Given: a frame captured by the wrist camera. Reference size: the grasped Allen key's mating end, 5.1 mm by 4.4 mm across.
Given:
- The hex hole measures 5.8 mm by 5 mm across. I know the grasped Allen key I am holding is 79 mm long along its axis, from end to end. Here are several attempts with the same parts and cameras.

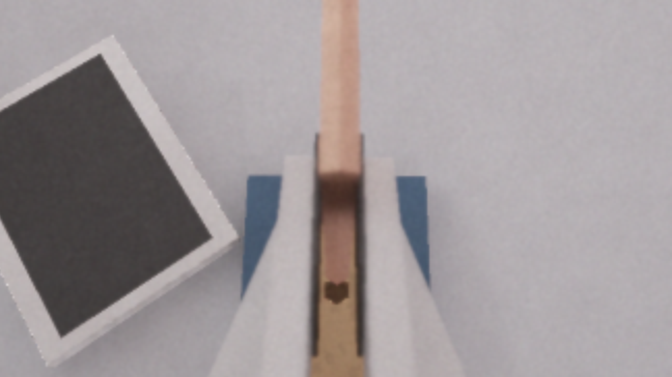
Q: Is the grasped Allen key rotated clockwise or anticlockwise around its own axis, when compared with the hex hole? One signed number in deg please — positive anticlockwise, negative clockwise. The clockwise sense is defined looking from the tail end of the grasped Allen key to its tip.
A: 0

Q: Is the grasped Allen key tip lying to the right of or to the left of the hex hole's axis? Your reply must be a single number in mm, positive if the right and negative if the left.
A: 0

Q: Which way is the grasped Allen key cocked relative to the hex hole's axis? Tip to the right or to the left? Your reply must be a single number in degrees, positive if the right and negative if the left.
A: 0

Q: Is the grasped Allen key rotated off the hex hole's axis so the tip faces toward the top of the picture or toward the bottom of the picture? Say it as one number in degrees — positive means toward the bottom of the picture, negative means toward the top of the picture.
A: 0

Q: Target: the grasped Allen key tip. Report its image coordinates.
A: x=337, y=270

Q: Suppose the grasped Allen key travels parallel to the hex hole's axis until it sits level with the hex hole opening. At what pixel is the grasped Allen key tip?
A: x=336, y=290

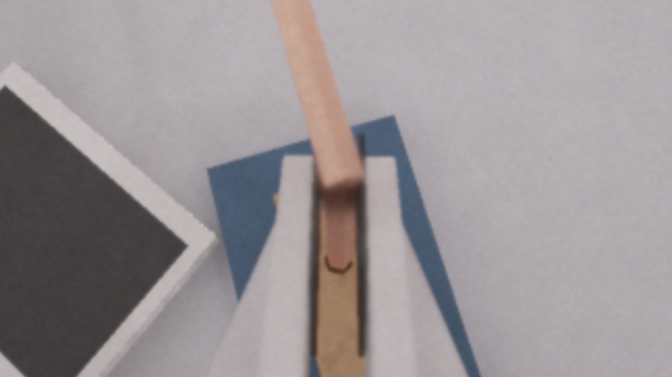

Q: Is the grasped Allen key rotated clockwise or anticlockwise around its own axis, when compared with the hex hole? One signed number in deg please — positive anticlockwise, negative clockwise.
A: 0

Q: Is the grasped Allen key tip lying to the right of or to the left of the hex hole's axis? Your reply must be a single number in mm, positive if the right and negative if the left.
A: 0

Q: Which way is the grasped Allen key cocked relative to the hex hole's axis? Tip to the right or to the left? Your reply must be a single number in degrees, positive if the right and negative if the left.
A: 0

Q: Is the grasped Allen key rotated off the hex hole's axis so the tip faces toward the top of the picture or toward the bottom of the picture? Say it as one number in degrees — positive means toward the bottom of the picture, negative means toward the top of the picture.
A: 0

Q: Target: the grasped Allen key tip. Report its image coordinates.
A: x=339, y=256

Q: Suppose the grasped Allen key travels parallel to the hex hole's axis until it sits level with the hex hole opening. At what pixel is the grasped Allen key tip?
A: x=339, y=258

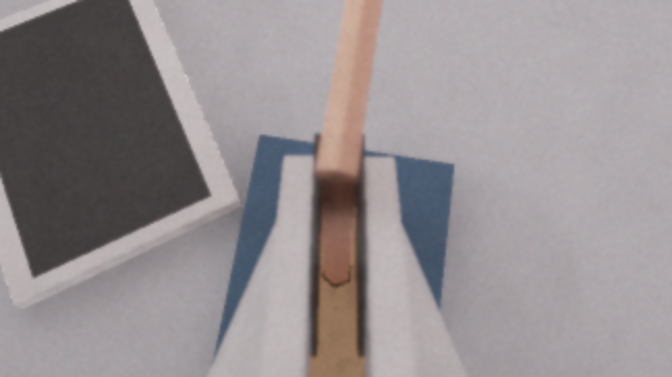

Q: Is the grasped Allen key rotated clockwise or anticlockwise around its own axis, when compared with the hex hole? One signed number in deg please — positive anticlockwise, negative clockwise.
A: 0

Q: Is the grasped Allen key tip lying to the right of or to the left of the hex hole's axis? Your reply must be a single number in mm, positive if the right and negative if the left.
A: 0

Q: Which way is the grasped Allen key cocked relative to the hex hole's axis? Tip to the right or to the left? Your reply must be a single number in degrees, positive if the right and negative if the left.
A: 0

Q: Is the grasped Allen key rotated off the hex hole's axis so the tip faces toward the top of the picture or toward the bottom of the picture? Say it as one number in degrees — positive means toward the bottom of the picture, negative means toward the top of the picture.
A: 0

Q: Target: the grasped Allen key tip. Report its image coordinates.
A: x=337, y=270

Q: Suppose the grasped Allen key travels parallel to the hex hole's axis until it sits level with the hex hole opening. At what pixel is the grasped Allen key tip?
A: x=337, y=271

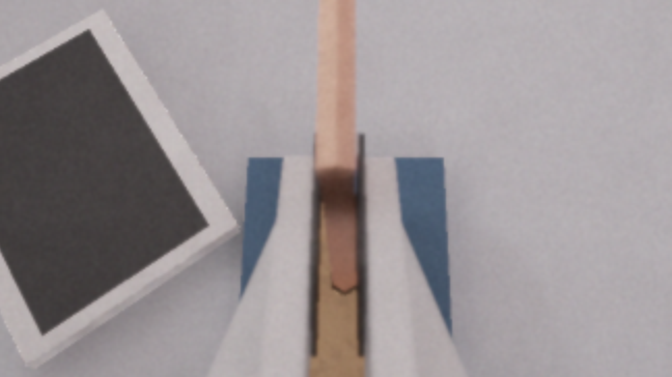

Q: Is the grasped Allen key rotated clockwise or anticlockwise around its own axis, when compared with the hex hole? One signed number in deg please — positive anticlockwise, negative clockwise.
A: 0

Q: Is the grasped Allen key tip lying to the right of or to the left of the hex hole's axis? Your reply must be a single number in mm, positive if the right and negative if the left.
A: 0

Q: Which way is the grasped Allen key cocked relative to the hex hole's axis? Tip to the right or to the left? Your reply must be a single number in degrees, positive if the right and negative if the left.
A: 0

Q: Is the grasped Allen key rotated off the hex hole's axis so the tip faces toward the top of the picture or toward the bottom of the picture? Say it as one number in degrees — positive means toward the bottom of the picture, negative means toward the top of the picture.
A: 0

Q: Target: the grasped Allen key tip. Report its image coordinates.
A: x=344, y=277

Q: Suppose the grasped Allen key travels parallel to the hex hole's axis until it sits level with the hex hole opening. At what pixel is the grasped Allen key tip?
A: x=344, y=279

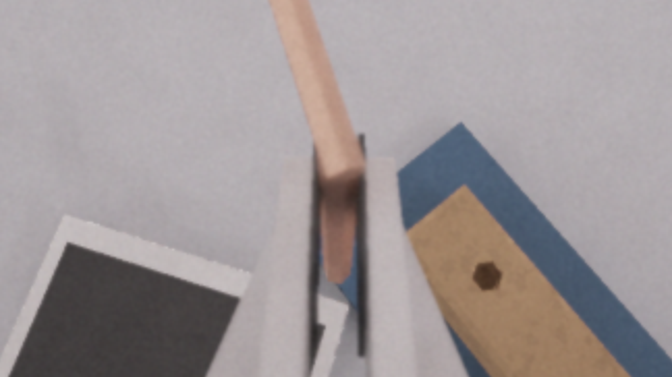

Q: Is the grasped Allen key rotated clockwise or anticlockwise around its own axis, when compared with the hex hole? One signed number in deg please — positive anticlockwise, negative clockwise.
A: -20

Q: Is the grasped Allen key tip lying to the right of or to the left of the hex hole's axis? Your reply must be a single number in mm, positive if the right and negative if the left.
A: -28

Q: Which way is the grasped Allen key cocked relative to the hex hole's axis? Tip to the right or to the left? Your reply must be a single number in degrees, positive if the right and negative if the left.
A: 0

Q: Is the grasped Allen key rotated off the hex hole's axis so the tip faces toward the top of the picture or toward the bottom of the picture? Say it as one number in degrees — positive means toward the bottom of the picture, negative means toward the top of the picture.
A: 0

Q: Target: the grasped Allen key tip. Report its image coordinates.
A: x=337, y=270

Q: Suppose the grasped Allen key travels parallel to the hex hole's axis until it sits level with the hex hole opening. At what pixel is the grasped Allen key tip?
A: x=337, y=272

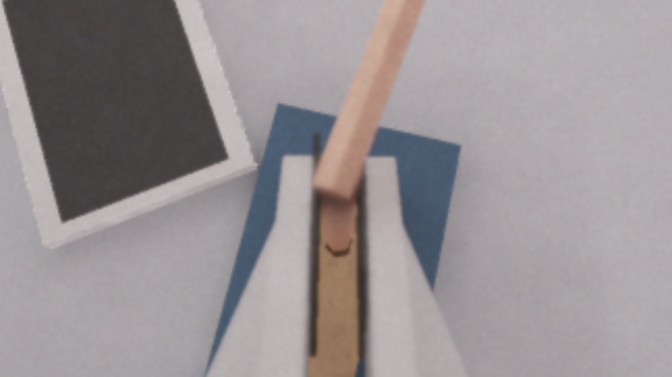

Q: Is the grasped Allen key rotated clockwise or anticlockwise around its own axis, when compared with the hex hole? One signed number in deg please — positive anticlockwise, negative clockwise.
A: -8

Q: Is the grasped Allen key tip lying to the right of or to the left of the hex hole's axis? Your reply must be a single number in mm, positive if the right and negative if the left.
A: 0

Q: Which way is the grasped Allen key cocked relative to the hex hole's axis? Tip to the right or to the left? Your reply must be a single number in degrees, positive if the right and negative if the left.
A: -1

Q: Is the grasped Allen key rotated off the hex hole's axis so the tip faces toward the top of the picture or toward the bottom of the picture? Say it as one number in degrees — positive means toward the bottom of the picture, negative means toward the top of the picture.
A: 0

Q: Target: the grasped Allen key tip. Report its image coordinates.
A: x=338, y=238

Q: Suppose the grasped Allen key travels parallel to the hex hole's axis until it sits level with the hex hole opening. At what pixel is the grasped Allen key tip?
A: x=339, y=243

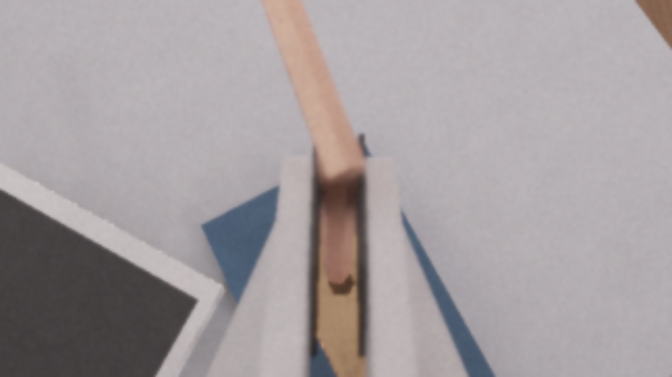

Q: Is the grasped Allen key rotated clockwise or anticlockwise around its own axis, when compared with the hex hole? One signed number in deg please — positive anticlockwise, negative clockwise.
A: -8

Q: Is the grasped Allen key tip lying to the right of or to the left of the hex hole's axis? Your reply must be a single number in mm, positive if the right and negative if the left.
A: -1

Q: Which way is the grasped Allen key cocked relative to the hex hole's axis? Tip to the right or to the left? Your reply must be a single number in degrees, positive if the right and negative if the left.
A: 0

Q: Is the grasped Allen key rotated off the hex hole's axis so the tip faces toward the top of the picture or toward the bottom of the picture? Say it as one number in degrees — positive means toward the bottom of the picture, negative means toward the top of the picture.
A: 0

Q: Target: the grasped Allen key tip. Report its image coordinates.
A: x=337, y=270

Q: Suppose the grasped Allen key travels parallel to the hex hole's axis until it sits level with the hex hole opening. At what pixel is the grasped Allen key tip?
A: x=336, y=288

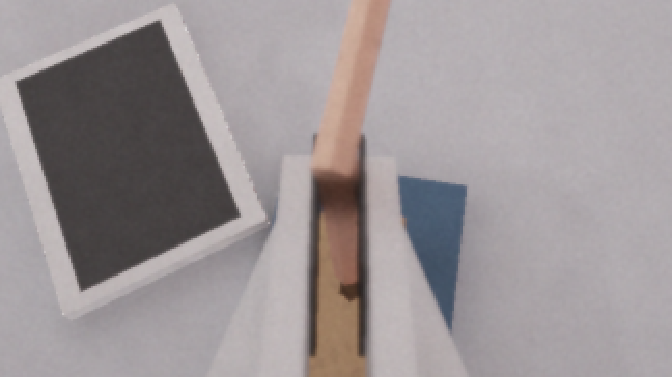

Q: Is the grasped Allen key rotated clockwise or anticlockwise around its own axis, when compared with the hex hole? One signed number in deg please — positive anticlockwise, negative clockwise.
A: -3

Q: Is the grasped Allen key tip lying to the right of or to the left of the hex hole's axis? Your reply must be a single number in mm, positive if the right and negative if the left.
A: 0

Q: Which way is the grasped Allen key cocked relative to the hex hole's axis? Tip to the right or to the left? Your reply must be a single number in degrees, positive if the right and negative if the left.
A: -2

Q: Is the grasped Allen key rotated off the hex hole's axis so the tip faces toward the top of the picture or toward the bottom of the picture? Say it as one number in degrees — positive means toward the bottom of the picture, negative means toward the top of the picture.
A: -1

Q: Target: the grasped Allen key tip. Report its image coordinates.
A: x=347, y=271

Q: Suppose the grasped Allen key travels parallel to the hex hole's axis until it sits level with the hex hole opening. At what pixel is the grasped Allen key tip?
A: x=352, y=286
